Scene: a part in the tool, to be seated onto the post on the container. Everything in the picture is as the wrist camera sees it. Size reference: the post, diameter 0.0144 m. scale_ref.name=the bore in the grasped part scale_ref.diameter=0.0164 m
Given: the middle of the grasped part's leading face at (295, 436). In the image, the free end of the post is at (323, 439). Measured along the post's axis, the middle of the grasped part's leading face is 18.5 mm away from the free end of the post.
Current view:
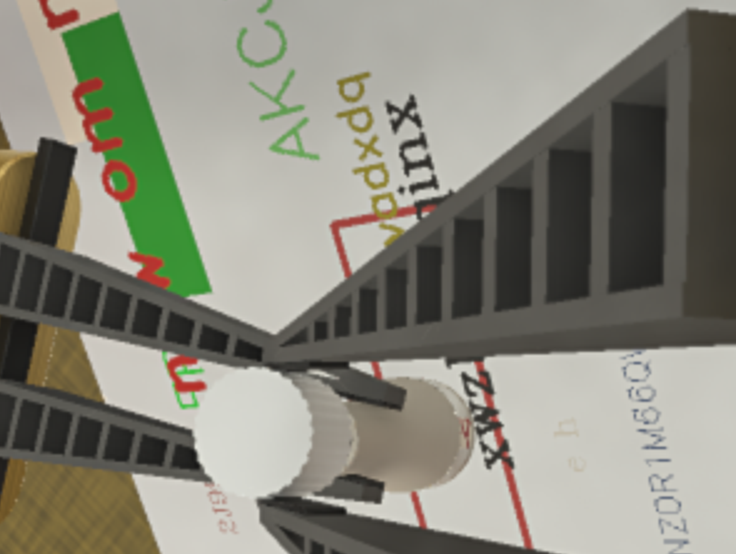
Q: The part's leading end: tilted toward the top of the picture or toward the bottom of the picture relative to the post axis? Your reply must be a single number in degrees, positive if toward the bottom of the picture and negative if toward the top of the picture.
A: 3
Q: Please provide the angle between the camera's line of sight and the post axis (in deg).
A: 22 deg
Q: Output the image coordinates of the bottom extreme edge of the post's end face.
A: (325, 477)
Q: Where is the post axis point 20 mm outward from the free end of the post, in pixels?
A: (280, 441)
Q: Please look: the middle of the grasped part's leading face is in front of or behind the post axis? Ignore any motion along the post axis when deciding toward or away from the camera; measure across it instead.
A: in front
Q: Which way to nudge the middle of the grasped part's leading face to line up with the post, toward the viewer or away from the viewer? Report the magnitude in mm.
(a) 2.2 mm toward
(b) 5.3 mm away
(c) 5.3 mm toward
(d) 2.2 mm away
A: d
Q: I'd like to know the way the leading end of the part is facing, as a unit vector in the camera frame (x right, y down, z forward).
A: [0.45, 0.06, 0.89]
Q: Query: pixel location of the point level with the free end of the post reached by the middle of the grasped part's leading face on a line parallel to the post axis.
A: (333, 434)
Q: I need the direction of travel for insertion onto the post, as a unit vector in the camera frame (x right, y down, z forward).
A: [0.45, 0.01, 0.89]
